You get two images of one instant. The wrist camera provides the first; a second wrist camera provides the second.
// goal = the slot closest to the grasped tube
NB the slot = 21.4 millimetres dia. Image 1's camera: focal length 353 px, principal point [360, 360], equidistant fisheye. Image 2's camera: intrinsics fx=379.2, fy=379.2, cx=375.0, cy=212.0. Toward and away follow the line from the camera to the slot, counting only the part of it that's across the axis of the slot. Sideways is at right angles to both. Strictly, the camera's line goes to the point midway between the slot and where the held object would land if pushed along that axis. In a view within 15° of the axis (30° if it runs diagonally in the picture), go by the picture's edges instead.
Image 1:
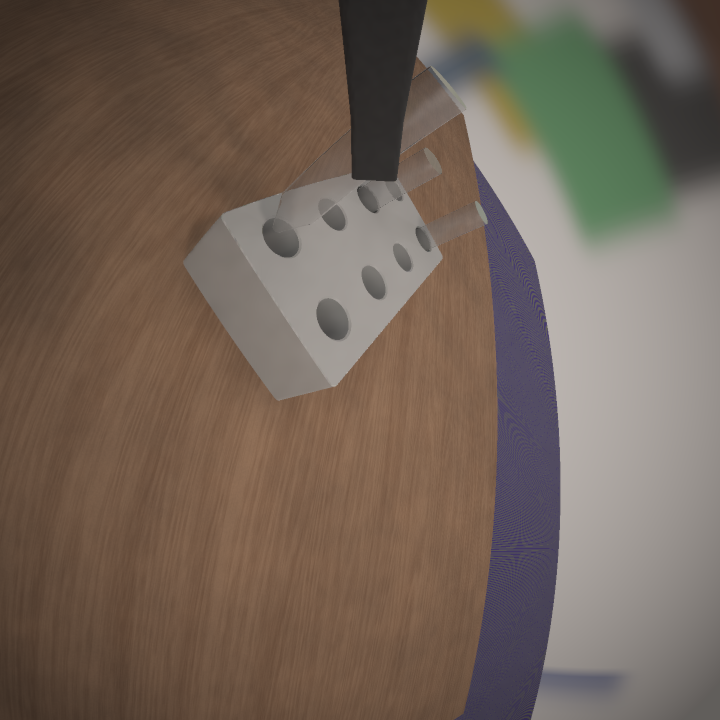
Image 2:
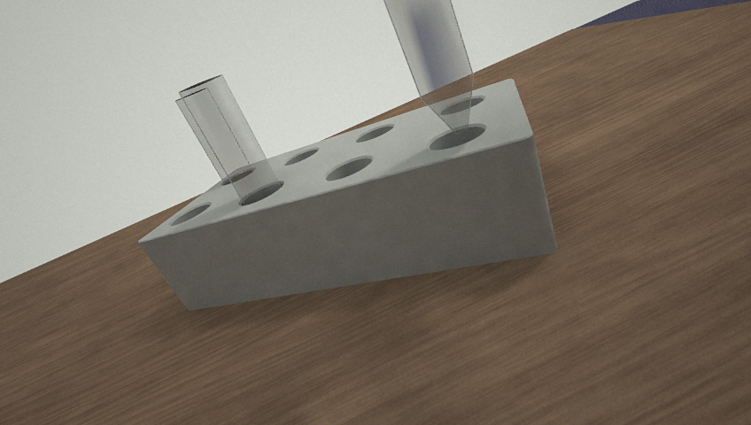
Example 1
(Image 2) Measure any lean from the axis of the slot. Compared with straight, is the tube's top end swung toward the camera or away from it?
The top end is swung toward the camera.
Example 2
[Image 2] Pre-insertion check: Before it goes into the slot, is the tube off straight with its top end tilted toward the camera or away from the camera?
Its top end is tilted 4° toward the camera.
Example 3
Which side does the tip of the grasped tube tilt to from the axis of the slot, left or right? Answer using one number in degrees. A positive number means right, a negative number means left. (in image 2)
2
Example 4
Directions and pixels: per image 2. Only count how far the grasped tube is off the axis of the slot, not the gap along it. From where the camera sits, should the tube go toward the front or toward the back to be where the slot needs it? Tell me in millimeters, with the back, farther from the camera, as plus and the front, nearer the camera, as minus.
+4.5 mm
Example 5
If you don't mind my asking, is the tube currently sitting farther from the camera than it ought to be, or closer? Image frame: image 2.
closer
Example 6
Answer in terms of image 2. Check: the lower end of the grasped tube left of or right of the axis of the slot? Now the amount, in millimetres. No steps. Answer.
right, 2.6 mm
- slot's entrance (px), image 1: [282, 236]
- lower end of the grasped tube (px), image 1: [276, 228]
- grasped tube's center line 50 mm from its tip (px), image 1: [352, 159]
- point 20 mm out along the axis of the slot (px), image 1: [309, 215]
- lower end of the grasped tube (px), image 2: [461, 130]
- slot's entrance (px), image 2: [455, 136]
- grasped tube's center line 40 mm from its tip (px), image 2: [423, 18]
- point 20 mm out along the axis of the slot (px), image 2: [440, 84]
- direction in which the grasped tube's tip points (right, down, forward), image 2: [0.41, 0.80, 0.45]
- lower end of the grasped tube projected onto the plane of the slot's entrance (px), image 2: [463, 137]
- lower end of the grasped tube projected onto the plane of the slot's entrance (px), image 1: [273, 231]
